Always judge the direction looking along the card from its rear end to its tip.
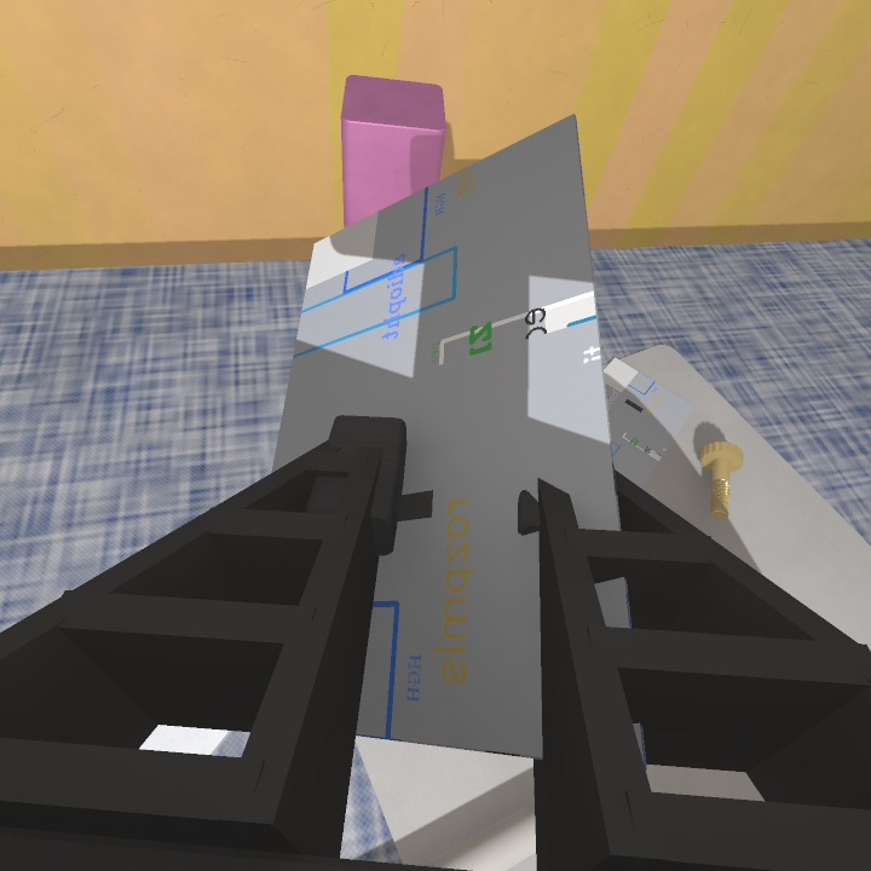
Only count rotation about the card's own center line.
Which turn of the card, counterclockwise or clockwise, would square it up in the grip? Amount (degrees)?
clockwise, 30 degrees
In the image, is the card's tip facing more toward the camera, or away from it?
away
